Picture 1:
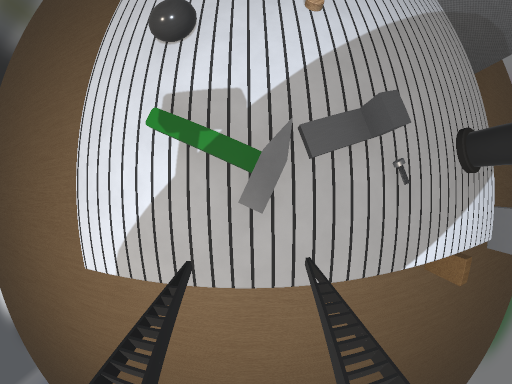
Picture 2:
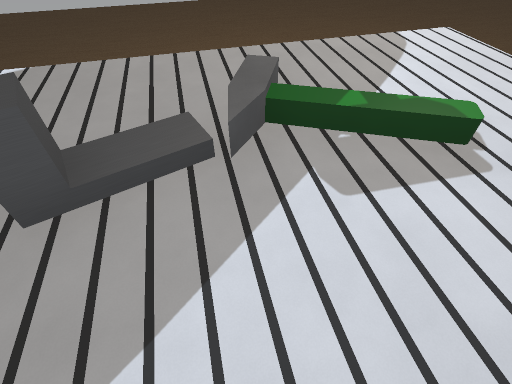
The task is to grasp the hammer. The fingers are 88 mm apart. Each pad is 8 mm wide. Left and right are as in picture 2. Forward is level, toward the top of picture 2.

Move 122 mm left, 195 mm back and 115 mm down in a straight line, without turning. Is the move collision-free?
No
